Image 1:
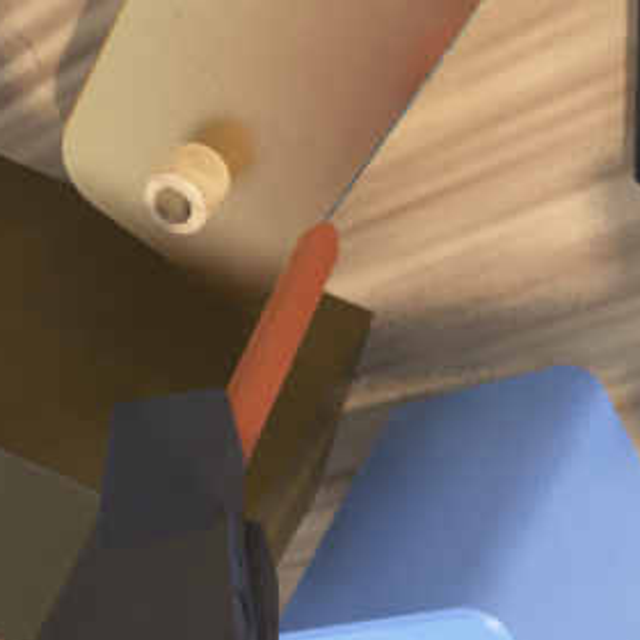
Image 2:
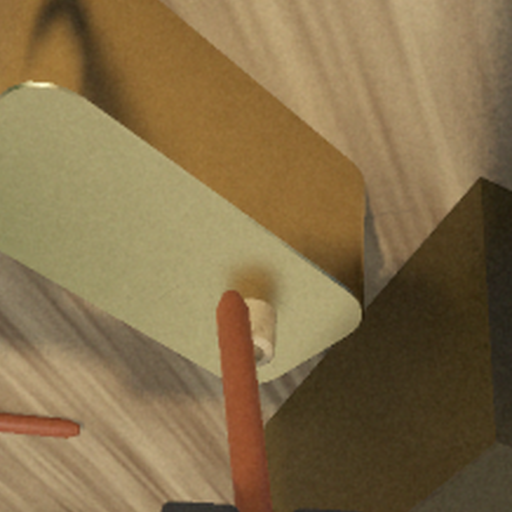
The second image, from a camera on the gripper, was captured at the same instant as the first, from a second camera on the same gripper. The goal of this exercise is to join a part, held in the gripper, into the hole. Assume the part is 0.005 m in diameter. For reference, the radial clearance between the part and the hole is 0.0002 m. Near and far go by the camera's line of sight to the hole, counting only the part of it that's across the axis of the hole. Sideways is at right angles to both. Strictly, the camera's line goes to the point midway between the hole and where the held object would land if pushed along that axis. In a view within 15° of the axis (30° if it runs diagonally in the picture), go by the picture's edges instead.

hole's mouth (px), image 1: (172, 206)
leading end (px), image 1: (326, 230)
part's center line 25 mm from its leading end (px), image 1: (255, 385)
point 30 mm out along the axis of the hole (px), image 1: (59, 342)
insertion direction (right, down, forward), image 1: [0.37, -0.67, 0.65]
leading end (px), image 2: (230, 296)
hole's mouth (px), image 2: (249, 353)
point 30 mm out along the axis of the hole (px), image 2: (239, 506)
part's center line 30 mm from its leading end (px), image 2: (249, 468)
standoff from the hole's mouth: 8.8 mm
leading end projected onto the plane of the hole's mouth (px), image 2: (234, 249)
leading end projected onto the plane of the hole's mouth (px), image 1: (352, 191)

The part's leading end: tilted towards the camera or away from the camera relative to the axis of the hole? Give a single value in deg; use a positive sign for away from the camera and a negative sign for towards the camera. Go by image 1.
-4

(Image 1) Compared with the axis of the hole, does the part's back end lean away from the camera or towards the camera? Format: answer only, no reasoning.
away

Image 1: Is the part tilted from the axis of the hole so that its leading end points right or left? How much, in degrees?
left, 7 degrees

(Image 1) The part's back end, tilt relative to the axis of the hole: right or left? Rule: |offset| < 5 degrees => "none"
right

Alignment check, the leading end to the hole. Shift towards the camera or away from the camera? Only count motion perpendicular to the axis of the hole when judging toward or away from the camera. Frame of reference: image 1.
away

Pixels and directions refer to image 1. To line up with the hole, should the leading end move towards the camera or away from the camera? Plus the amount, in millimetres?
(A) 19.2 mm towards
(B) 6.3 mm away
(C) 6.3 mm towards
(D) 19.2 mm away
D
